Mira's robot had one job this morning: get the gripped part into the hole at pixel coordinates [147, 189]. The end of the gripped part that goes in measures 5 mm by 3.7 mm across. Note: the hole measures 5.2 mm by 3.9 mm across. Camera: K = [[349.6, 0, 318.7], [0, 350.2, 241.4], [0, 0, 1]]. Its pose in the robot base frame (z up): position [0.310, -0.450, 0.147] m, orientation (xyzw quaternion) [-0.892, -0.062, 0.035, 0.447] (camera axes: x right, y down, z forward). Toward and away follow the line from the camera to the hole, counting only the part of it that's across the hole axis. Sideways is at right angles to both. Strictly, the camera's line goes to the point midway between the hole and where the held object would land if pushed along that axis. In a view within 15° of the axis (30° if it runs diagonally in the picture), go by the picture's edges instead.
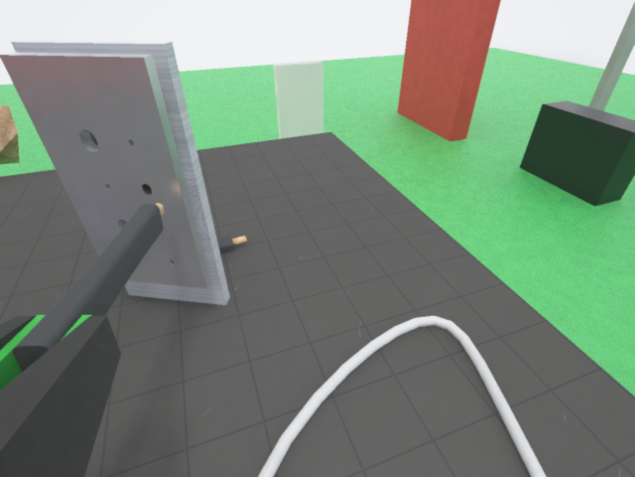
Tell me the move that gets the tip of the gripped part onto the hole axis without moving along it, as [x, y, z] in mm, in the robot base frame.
[-7.6, 0.0, 4.8]
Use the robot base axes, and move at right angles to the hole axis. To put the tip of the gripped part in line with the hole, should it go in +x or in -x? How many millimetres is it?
7.6 mm -x
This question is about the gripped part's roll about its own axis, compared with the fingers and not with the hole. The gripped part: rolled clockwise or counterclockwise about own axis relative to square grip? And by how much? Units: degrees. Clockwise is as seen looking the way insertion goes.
2.1° clockwise
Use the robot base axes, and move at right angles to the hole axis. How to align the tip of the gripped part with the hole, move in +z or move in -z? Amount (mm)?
4.8 mm +z
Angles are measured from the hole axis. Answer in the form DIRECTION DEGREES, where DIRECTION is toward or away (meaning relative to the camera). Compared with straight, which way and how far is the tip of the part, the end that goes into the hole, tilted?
away 15.2
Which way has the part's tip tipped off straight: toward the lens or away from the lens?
Away from the lens, by 15.2°.
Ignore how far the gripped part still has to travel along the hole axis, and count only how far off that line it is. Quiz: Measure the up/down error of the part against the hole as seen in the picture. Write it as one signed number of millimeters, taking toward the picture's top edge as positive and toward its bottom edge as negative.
-8.6 mm
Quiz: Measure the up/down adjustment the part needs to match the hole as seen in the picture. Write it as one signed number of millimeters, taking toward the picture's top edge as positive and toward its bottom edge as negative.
+8.6 mm
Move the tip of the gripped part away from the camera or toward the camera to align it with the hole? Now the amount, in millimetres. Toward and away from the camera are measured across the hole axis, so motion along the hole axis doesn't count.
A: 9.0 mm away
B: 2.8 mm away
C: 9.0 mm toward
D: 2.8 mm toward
B
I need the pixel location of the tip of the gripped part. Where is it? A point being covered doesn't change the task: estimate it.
(159, 208)
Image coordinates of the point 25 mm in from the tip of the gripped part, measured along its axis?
(137, 237)
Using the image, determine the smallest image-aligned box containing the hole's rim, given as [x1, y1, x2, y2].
[142, 183, 151, 194]
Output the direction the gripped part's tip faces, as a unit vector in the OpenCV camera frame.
[-0.09, -0.49, 0.87]
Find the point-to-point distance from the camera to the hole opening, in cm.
16.5 cm
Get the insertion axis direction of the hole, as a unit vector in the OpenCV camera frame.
[0.14, -0.59, 0.79]
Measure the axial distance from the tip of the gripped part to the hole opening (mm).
6.6
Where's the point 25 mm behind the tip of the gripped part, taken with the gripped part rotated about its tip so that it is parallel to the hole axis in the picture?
(123, 245)
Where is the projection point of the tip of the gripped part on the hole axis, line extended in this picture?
(138, 197)
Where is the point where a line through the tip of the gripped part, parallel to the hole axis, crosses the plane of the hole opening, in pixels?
(167, 200)
